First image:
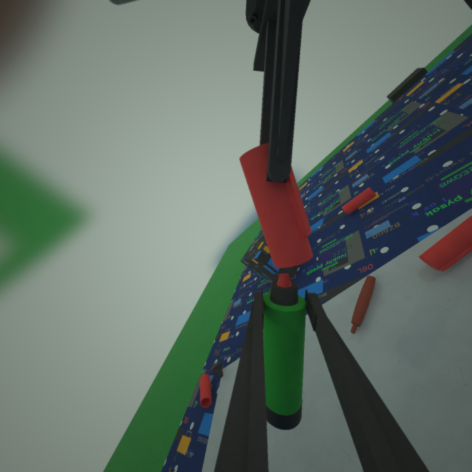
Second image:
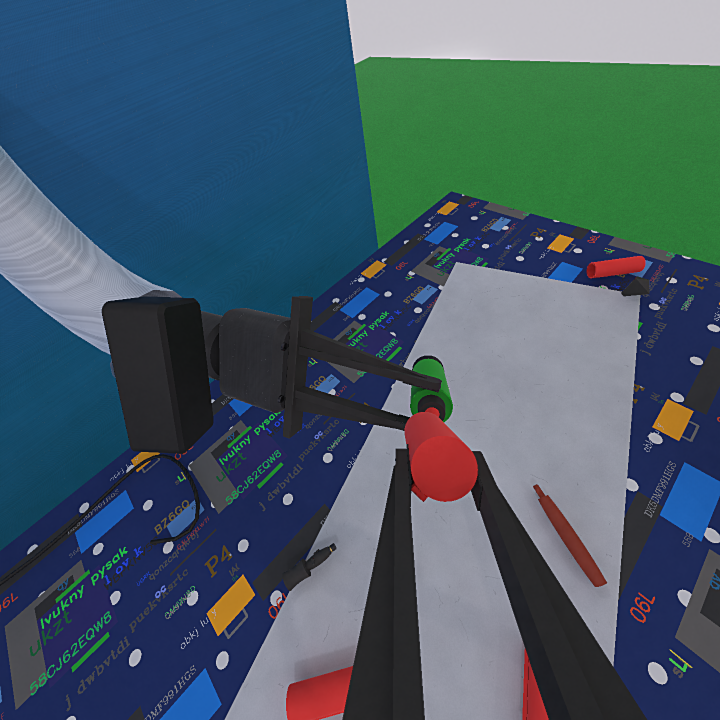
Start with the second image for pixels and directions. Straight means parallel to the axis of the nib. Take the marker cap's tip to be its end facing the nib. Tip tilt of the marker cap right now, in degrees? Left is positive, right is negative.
+5.9°

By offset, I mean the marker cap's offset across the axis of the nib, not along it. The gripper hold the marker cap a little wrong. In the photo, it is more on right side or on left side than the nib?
Left side

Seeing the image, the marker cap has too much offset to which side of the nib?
The left

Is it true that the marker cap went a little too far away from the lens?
Yes

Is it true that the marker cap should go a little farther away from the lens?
No

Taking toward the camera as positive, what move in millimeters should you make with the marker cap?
3 mm

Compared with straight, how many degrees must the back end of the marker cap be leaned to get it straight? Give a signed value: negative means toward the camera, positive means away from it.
+17.5°

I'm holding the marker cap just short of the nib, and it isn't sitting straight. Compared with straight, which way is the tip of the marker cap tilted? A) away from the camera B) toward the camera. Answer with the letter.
A

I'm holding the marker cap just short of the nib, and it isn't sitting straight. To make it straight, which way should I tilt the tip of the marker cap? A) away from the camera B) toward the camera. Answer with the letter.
B
